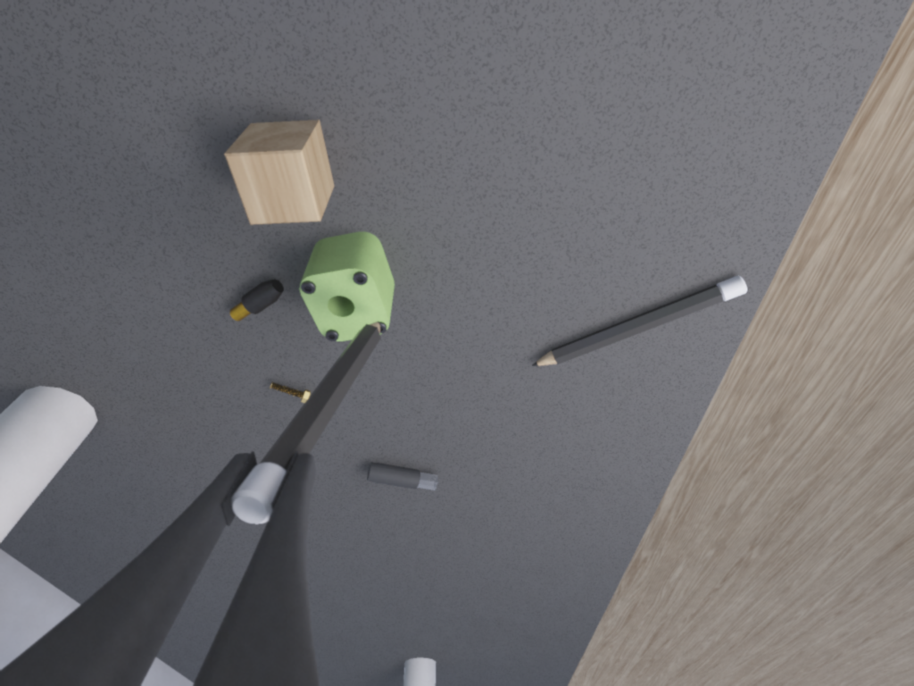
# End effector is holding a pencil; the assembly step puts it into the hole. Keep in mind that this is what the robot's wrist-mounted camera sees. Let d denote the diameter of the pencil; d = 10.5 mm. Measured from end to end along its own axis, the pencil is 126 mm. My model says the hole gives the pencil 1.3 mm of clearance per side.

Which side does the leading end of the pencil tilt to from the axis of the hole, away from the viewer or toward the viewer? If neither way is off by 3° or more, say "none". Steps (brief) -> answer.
If it were straight, the pencil would be seen about 41° from end-on
It's seen about 26° from end-on
Its rear end leans 41 - 26 = 15° toward the viewer, so its leading end points away from the viewer
Answer: away
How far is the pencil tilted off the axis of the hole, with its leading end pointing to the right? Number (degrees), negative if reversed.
12
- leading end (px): (378, 322)
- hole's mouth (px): (341, 306)
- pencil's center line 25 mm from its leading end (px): (363, 343)
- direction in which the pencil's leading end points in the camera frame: [0.10, -0.40, 0.91]
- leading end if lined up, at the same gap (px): (338, 317)
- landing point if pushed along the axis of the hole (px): (380, 310)
